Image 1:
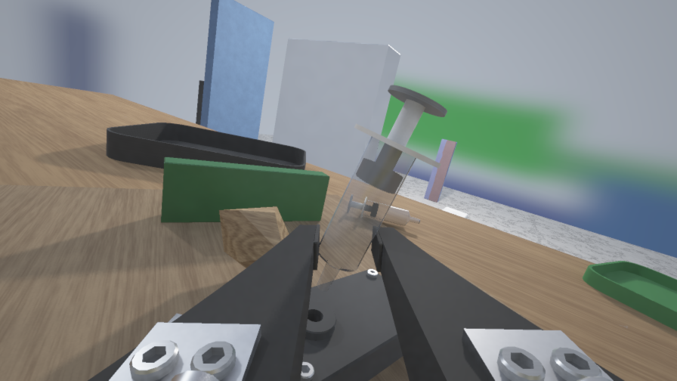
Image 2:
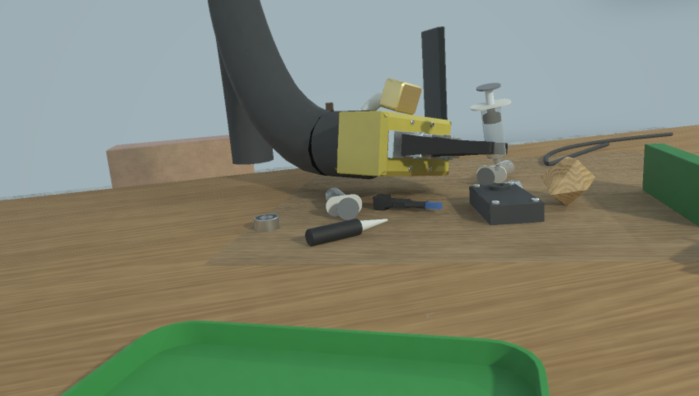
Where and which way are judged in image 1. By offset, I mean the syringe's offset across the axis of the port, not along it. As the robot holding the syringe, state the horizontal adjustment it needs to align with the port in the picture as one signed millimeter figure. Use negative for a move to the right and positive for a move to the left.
+0.6 mm
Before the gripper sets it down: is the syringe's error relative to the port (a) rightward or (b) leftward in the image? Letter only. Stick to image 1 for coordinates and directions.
a
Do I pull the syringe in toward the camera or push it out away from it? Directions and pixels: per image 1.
Push it out away from the camera, 0.9 mm.
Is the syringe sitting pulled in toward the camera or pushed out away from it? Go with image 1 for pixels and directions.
Pulled in toward the camera, 0.9 mm.
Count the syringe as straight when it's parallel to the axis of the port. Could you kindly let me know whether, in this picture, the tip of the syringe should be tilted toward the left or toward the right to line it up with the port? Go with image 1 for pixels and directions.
The tip should be tilted toward the right.
